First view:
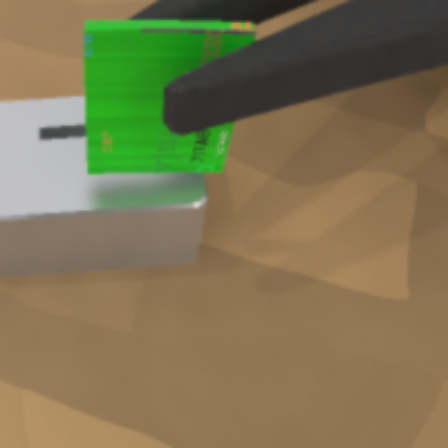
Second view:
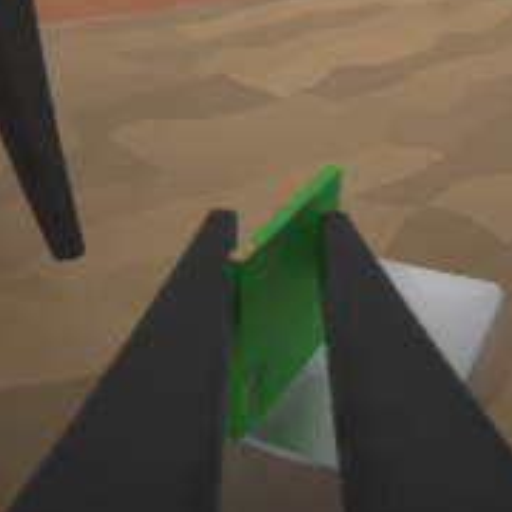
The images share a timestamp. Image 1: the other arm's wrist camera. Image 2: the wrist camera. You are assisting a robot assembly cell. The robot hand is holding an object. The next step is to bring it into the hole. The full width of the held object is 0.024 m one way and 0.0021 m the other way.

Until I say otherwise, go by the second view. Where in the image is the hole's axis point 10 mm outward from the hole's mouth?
(391, 338)

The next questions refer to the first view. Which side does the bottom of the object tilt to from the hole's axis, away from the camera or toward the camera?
Toward

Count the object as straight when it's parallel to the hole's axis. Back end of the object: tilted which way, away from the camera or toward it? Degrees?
Away from the camera, 2°

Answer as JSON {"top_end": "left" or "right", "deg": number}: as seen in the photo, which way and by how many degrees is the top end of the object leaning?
{"top_end": "right", "deg": 3}

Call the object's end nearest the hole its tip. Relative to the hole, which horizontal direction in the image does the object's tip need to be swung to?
Right

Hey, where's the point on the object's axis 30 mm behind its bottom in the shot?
(169, 35)

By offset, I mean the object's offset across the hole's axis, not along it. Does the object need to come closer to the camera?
No.

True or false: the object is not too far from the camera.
True

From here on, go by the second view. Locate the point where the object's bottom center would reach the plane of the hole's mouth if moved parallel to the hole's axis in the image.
(278, 398)

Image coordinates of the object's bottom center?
(278, 386)

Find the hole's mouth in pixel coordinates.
(385, 388)

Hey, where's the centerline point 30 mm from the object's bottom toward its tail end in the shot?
(289, 221)

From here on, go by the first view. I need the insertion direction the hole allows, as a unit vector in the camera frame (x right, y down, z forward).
[-0.02, 0.55, 0.84]

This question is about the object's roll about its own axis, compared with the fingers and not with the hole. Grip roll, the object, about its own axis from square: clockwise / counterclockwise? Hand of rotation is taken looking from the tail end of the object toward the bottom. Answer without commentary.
Clockwise

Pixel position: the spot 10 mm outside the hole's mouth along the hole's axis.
(101, 93)

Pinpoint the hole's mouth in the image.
(103, 129)

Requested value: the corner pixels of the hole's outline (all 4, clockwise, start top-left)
(39, 127), (167, 119), (169, 131), (38, 140)

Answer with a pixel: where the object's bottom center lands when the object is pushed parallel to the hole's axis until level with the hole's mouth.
(154, 177)

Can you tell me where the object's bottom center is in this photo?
(154, 169)
